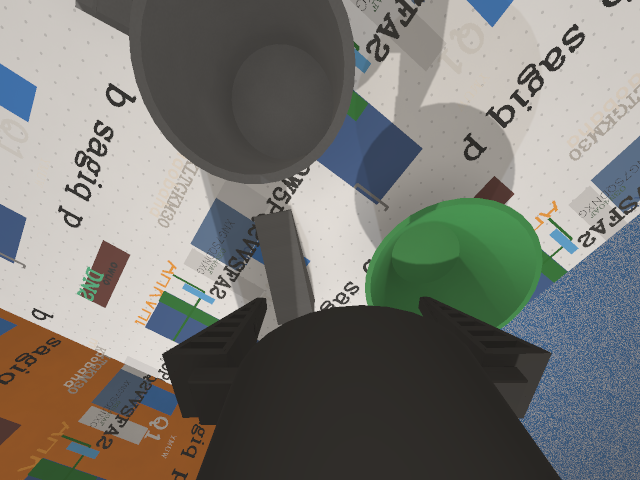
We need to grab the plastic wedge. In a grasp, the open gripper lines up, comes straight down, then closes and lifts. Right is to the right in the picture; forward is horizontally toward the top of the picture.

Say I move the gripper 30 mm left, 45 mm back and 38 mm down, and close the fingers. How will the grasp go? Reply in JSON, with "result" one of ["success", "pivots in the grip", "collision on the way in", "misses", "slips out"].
{"result": "misses"}

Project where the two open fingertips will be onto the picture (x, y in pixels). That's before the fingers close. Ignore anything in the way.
[241, 322] and [350, 321]

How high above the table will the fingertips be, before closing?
33 mm
